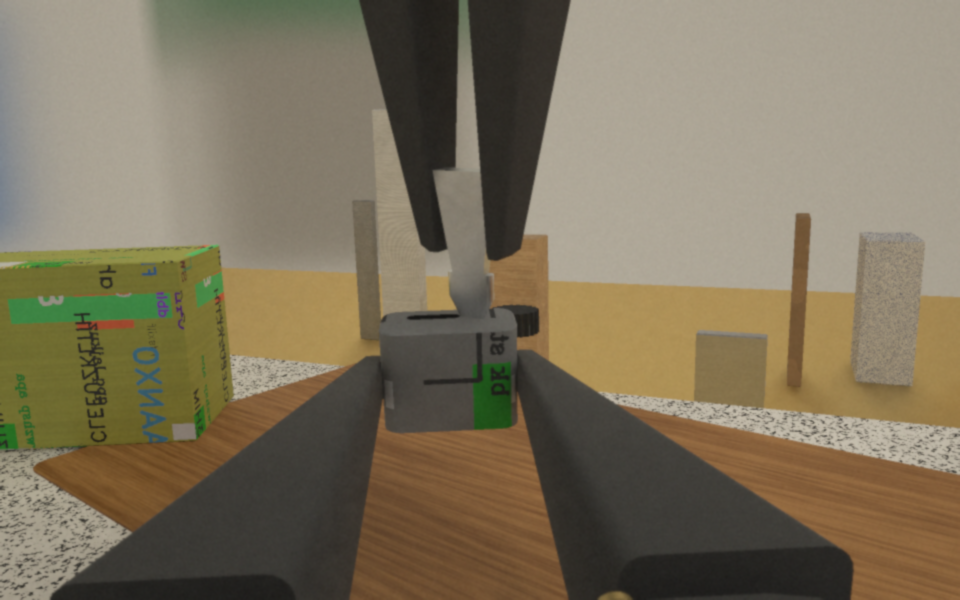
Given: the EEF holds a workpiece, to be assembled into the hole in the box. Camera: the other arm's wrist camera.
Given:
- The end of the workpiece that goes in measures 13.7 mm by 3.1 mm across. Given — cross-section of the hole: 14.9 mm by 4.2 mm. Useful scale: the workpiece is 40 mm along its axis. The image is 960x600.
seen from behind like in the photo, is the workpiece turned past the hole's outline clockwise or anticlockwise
clockwise
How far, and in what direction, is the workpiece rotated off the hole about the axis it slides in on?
31 degrees clockwise
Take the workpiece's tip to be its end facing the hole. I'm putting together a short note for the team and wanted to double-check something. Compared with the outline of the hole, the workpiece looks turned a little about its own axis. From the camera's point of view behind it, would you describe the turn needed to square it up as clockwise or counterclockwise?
Counterclockwise
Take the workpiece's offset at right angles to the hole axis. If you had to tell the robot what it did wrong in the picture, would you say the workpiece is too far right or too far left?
I'd say it's too far right.
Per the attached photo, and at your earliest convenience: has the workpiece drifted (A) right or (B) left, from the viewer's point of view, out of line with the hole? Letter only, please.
A
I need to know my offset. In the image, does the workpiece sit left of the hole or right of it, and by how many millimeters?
Right of it, 10.8 mm
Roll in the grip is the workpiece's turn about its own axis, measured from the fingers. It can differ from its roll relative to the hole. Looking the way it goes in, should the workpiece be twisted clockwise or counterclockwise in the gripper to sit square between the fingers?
It should be twisted clockwise in the gripper.
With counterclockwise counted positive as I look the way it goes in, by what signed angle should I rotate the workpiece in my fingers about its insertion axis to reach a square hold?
-7°
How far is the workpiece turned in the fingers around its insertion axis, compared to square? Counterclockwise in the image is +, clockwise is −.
7°
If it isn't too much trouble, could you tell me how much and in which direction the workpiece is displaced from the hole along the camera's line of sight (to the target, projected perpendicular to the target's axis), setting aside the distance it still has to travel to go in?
1.6 mm toward the camera
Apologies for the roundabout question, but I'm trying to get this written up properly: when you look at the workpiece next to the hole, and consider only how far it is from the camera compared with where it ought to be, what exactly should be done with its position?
Move it farther from the camera
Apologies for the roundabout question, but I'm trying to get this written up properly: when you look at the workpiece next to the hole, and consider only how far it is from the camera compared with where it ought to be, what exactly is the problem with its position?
It's too close to the camera
